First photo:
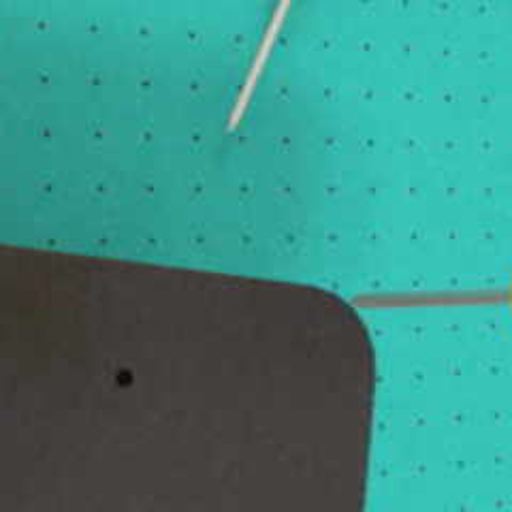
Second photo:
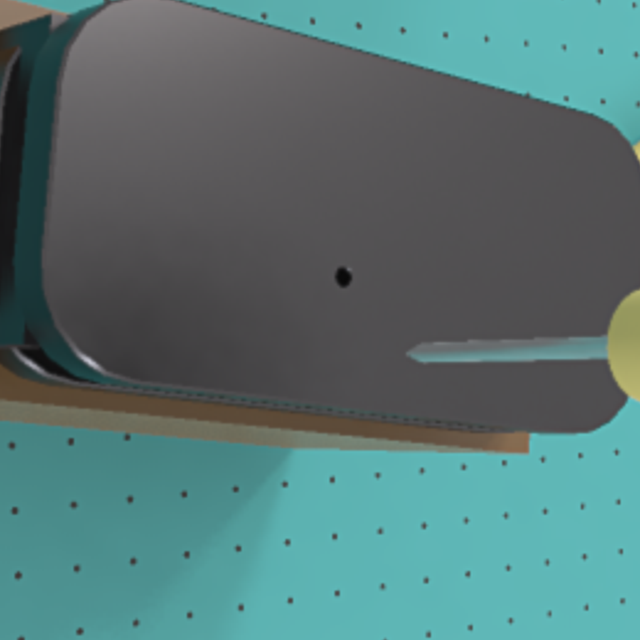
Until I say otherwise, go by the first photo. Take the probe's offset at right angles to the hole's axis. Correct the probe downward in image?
Yes
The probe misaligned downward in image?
No
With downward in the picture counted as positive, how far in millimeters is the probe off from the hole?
-10.9 mm
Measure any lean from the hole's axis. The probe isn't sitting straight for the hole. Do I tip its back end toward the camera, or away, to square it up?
Toward
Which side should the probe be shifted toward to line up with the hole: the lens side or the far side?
the lens side
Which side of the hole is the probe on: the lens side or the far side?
the far side
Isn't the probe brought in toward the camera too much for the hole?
No
